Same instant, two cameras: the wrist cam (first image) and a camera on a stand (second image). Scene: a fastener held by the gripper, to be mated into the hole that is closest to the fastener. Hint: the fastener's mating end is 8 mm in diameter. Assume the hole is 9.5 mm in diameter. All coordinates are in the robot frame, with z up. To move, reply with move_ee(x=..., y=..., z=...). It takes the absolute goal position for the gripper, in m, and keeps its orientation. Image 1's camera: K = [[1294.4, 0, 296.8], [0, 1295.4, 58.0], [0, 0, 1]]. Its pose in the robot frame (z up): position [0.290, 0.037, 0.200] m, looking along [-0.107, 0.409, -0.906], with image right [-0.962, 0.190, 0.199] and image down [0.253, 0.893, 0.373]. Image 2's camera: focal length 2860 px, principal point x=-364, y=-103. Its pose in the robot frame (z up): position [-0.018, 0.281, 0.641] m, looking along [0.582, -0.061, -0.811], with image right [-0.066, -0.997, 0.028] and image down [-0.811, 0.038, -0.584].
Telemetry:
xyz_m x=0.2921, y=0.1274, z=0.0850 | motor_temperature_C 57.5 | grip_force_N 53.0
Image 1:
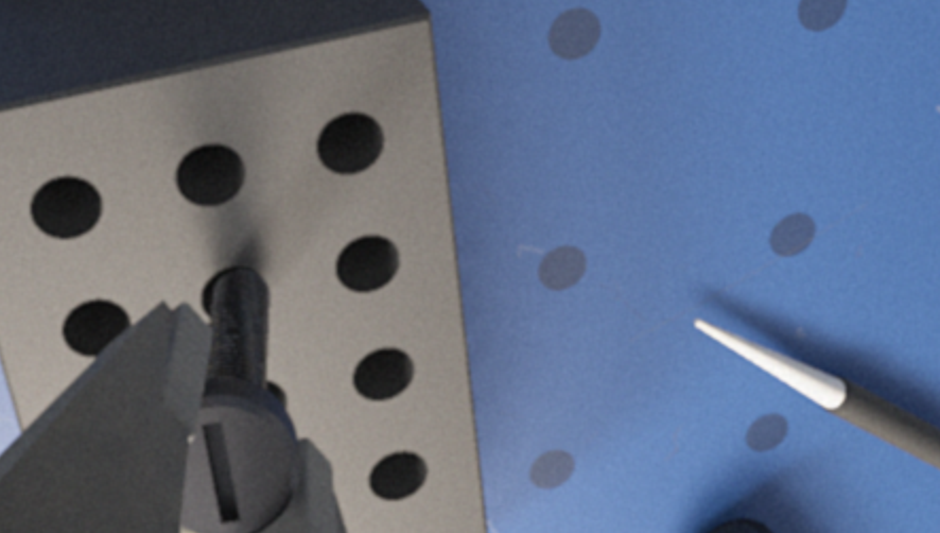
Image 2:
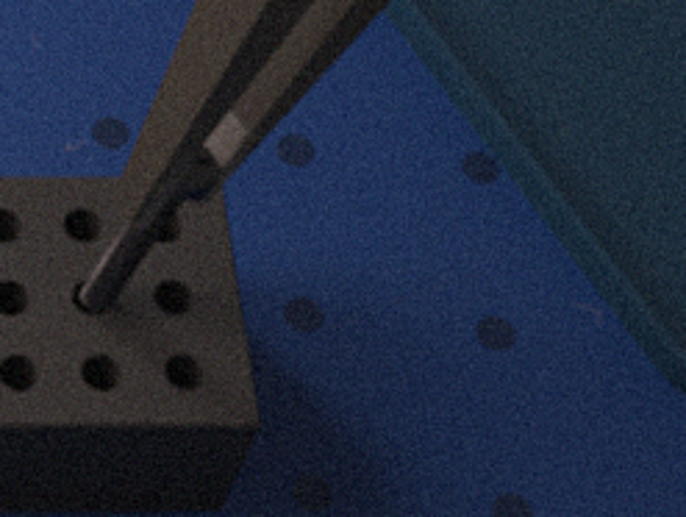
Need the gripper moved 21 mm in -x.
move_ee(x=0.2711, y=0.1274, z=0.0850)

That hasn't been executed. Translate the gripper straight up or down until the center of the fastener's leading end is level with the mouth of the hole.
move_ee(x=0.2921, y=0.1274, z=0.0838)
